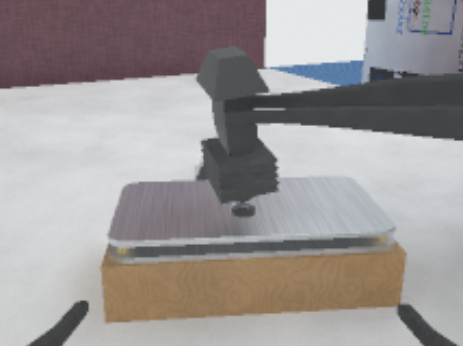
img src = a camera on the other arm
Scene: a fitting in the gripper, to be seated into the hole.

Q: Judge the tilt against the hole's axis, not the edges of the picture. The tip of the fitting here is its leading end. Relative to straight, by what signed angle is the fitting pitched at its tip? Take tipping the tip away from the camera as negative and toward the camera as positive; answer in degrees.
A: -7°
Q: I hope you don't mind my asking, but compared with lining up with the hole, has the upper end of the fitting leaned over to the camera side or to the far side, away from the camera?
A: Camera side
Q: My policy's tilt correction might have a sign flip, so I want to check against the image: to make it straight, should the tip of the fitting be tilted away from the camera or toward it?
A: The tip should be tilted toward the camera.
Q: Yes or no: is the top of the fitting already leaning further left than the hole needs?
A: yes
